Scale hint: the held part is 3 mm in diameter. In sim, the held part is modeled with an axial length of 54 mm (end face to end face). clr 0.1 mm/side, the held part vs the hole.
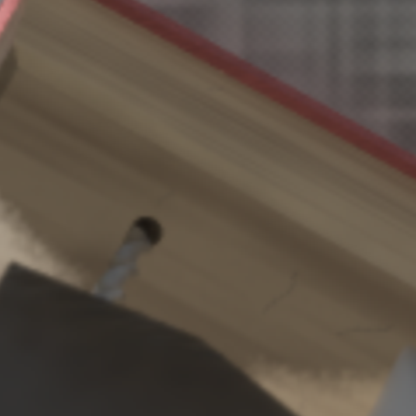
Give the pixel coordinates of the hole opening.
(145, 232)
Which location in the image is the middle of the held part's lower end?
(140, 239)
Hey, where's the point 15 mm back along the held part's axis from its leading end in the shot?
(113, 287)
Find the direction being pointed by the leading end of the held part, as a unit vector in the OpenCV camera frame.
[0.20, -0.10, 0.98]
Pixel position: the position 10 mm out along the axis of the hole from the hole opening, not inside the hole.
(143, 271)
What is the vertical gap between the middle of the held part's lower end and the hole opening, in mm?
1.9 mm
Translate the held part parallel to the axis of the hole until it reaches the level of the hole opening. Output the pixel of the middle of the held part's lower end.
(141, 232)
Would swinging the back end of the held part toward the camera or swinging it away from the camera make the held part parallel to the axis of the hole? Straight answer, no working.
away
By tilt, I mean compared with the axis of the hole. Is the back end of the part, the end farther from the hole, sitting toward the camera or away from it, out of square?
Toward the camera
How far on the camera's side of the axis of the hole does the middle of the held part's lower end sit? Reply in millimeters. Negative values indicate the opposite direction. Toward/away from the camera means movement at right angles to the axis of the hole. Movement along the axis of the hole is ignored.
-0.1
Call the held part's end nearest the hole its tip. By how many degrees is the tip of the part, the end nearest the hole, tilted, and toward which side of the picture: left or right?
8° to the right
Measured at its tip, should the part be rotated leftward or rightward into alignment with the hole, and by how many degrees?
Leftward, 8°
